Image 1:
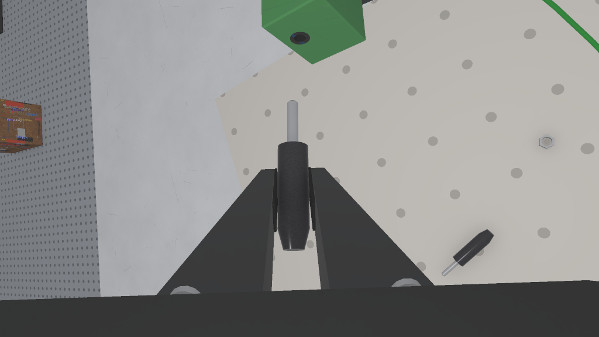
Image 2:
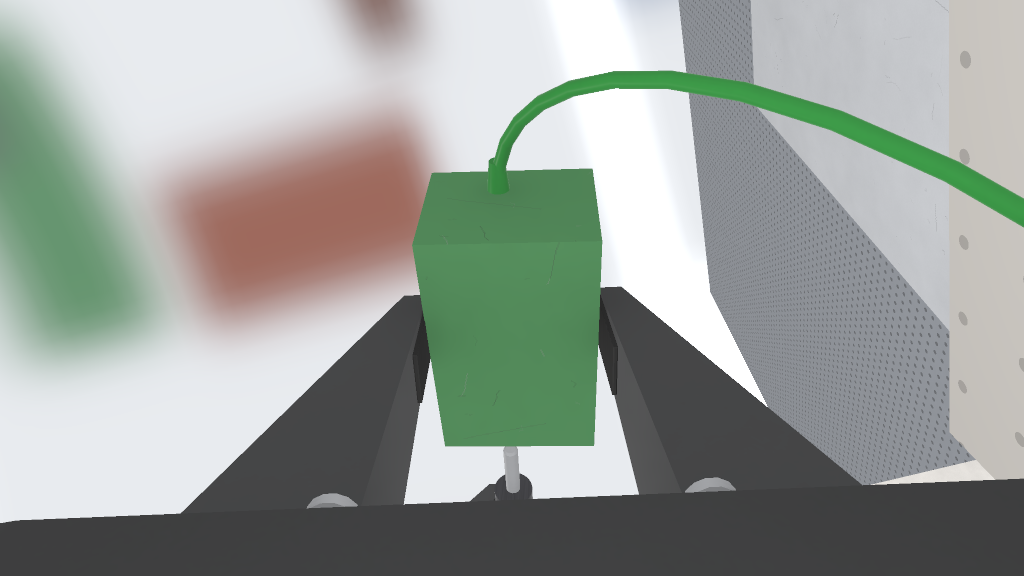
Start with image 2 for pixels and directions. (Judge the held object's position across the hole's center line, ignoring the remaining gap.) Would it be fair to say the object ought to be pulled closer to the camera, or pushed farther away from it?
pulled
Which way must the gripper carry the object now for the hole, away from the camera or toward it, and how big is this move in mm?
Toward the camera, 3.4 mm.
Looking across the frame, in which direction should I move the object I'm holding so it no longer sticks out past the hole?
To the right.
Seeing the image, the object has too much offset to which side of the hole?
The left
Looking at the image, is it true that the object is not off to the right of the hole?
Yes
